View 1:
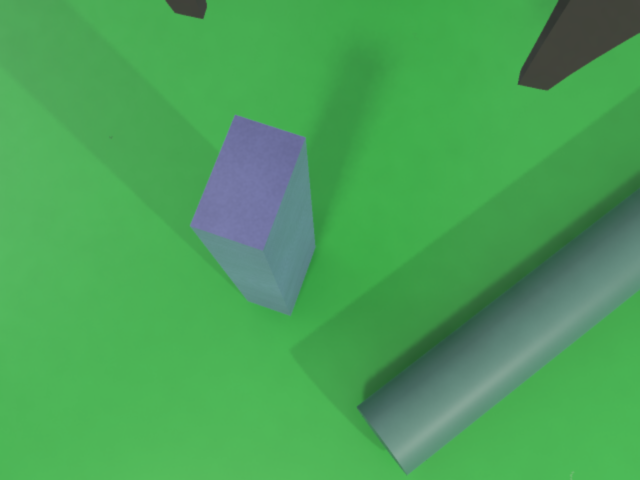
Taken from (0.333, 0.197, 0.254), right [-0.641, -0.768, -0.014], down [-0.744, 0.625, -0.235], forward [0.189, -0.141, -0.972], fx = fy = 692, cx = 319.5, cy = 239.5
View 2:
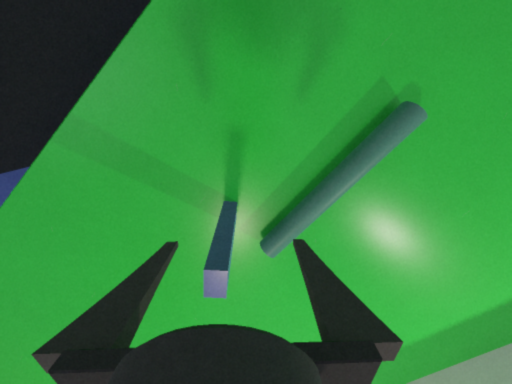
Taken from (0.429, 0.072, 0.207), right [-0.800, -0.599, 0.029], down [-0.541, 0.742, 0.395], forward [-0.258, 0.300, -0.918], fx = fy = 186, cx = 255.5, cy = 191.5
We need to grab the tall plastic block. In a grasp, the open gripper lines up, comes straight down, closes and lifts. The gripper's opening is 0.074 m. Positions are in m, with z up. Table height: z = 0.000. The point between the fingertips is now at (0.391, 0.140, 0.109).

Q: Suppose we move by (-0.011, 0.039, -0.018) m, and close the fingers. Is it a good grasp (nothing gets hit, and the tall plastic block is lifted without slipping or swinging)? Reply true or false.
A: true

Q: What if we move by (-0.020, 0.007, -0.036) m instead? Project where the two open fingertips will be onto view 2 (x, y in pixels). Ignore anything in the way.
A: (210, 232) and (296, 231)

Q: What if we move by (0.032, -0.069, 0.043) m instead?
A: (136, 125) and (399, 124)
